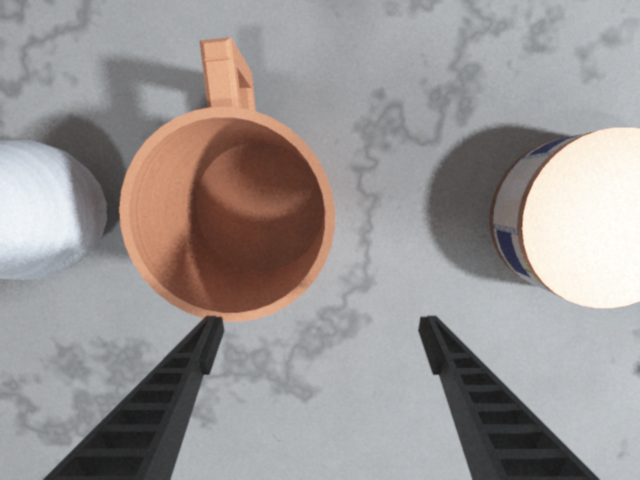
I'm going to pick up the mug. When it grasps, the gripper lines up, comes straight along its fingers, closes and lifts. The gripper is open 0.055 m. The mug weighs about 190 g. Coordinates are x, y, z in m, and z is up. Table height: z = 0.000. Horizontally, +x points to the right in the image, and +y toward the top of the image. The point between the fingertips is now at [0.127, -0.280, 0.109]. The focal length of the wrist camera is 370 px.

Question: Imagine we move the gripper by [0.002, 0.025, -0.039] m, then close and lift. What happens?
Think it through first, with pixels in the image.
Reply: Open fingertips: [252, 221] and [397, 221]
Their height above the table: 0.069 m
Way in: clear.
The fingers overlap it by 0.007 m from their tips.
Width at the pads: 0.003 m
Once gripped, the pads press on it head-on.
Weight: about 190 g
Center of mass: [249, 198]
The pads can hold that.
Answer: It's held firmly, and lifts cleanly.

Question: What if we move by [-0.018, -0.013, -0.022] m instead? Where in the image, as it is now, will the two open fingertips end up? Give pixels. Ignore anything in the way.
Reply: [190, 335] and [348, 335]

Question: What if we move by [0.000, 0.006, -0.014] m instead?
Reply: [234, 290] and [408, 290]
